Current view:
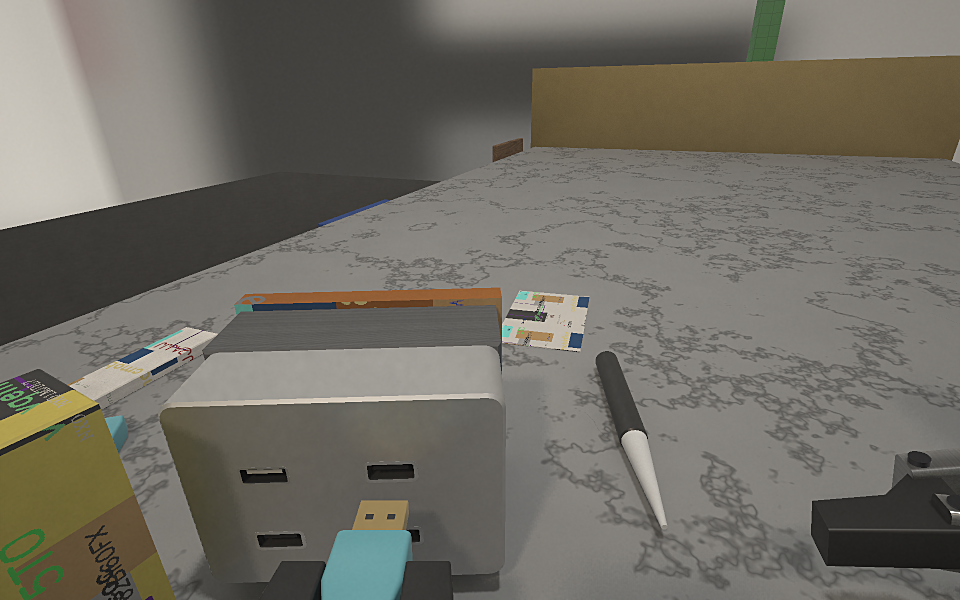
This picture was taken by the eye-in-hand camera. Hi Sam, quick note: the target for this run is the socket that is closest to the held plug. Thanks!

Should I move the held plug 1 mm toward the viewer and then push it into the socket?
No. Tilt the held plug's tail end 2° to the right and 3° away from the viewer, pivoting on its tip. Then make that move, and slide it straight in.
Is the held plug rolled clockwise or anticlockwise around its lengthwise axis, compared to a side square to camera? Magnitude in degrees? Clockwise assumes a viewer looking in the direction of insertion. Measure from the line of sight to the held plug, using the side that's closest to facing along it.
15° anticlockwise
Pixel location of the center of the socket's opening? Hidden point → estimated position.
(390, 471)
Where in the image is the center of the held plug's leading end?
(385, 506)
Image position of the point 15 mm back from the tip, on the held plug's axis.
(373, 555)
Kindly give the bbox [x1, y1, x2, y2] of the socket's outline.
[366, 463, 414, 480]
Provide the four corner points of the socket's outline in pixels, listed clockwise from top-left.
(366, 465), (413, 463), (414, 478), (368, 480)
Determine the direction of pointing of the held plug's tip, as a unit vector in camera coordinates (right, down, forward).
[0.00, -0.34, 0.94]
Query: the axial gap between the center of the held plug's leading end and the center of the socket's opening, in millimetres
11
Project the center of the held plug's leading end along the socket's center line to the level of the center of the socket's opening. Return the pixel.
(391, 474)
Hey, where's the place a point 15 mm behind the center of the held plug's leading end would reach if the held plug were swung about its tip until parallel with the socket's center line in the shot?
(375, 558)
